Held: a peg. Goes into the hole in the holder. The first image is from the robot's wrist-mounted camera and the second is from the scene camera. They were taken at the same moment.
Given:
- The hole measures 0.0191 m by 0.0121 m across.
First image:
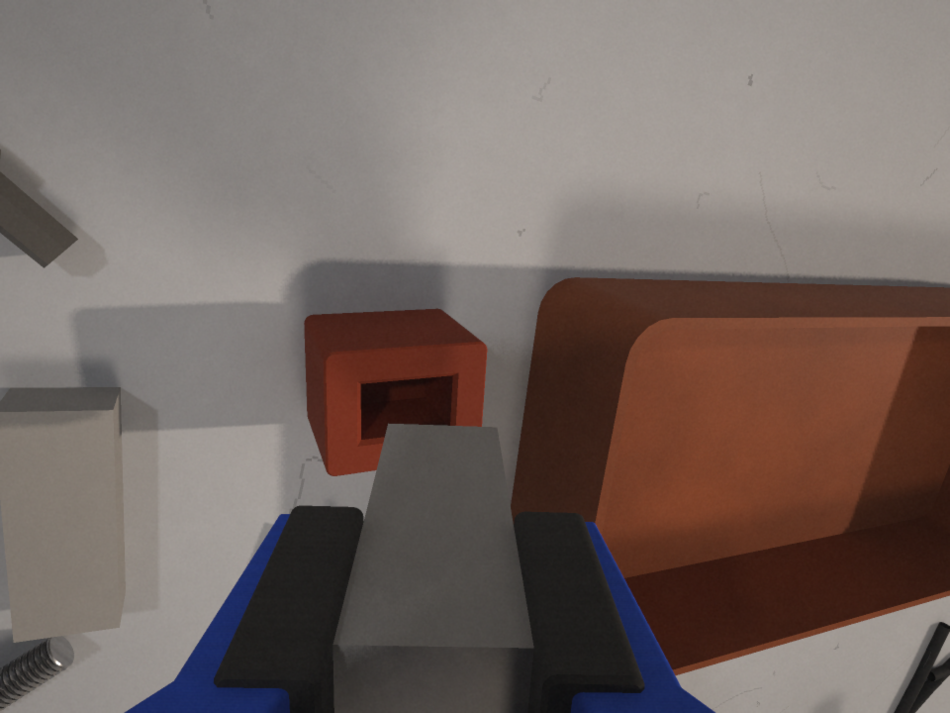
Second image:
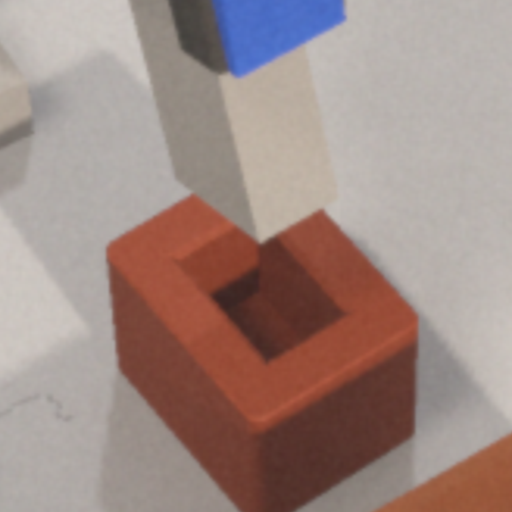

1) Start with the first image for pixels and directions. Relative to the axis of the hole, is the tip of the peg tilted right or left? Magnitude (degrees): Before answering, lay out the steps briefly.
Tip at (441, 456)
50 mm back along its center line: (432, 690)
If it were straight, that would be at (601, 681)
The difference has a component of 165.3 px left
At about 9.52 px/mm, that's 165.3 / 9.52 = 17.4 mm
Its rear end leans asin(17.4 / 50) = 20° that way, so its tip points right
=> Right, 20°

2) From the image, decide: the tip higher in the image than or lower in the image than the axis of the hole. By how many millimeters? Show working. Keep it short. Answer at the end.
Tip at (441, 456), hole at (408, 409)
Gap along the axis ≈ 20.0 mm
Pushed straight in, it lands at (408, 410)
Its miss has a component of 0.9 px toward the bottom of the picture
Scale that way ≈ 4.48 px/mm
Offset = 0.9 / 4.48 = 0.2 mm
=> Lower, 0.2 mm

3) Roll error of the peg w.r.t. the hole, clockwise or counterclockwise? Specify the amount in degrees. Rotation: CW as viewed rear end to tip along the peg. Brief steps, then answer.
Across its tip, its midline runs from (387, 454) to (495, 458)
Matched to the hole, that would run from (387, 454) to (495, 458)
So it's rolled about 0°
=> 0°
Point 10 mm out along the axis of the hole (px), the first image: (424, 430)
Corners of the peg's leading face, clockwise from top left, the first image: (388, 423), (497, 427), (493, 487), (387, 484)
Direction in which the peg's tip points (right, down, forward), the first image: [-0.03, -0.30, 0.95]
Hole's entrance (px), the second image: (261, 282)
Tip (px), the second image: (256, 188)
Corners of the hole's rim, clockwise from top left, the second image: (178, 256), (256, 209), (345, 309), (267, 357)
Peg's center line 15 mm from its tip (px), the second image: (231, 86)
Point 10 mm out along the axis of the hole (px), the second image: (259, 236)
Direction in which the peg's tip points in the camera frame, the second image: [0.15, 0.72, 0.68]
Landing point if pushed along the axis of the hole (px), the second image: (260, 283)

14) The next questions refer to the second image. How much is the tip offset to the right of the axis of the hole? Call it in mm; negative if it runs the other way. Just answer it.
-0.2

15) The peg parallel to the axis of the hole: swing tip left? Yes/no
Yes

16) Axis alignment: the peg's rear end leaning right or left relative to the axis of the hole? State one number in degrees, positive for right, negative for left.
-10
